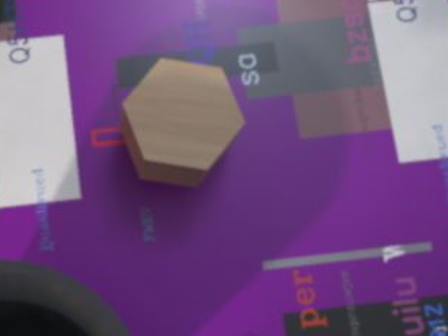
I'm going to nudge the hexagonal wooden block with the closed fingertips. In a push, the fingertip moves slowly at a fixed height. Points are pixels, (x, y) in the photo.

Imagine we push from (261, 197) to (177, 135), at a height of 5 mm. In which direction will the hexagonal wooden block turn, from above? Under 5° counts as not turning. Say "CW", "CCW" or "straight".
straight

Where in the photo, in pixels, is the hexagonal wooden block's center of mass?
(178, 125)
